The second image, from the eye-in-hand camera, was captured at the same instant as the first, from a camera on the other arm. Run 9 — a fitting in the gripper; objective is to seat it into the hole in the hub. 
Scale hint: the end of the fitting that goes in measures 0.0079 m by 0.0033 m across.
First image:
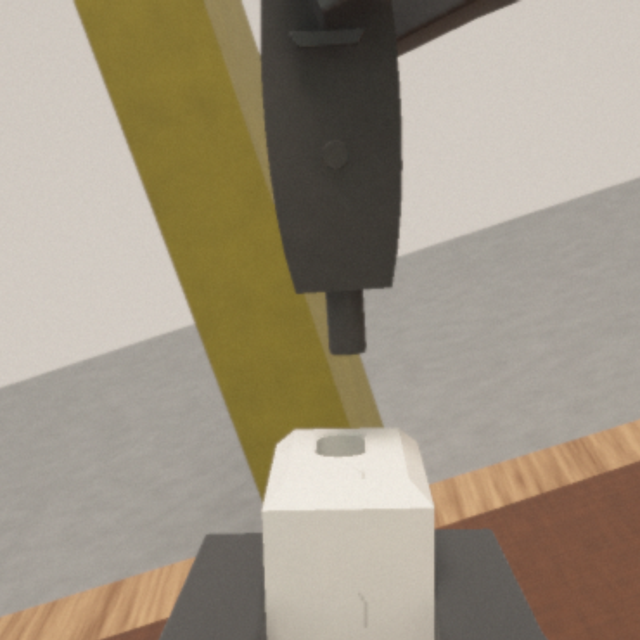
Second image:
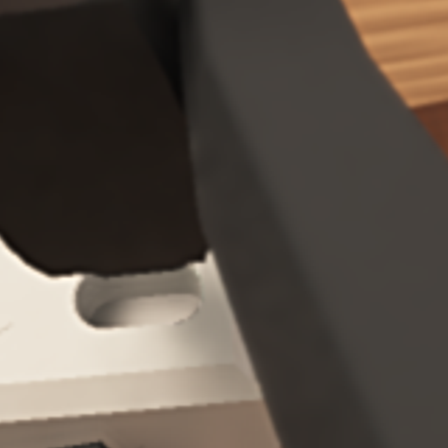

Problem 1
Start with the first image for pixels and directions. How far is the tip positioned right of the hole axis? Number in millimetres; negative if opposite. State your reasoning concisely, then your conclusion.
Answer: Tip at (347, 347), hole at (340, 444)
Gap along the axis ≈ 8.6 mm
Pushed straight in, it lands at (349, 440)
Its miss has a component of 9.0 px right
Scale that way ≈ 10.92 px/mm
Offset = 9.0 / 10.92 = 0.8 mm
So: 0.8
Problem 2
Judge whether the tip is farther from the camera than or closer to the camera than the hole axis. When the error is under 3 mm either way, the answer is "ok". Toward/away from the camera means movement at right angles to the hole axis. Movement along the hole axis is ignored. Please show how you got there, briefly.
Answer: The first image: tip at (347, 347), hole at (340, 444)
The second image: tip at (139, 252), hole at (137, 294)
Let g be the gap along the axis, d the offset away from the first image's camera, and s the offset to the right in the first image
s ≈ 0.8 mm
In the first image it looks 8.7 mm out along the axis: 0.97 g + 0.23 d = 8.7
In the second image it looks 1.1 mm across the axis (right is positive): 0.96 d - 0.29 s = 1.1
Solving: g = 8.6 mm, d = 1.4 mm
So: ok
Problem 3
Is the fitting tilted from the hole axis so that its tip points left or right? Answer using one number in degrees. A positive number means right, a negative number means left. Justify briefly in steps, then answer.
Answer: Tip at (347, 347)
20 mm back along its center line: (333, 117)
If it were straight, that would be at (343, 117)
The difference has a component of 10.4 px left
At about 11.62 px/mm, that's 10.4 / 11.62 = 0.9 mm
Its rear end leans asin(0.9 / 20) = 3° that way, so its tip points right
So: 3
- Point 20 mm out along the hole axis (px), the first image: (336, 220)
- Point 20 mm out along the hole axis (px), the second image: (90, 166)
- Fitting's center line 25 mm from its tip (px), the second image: (67, 53)
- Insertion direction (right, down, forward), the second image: [0.17, 0.62, 0.77]
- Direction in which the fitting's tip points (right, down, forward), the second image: [0.19, 0.65, 0.74]
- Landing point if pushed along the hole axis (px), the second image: (158, 303)
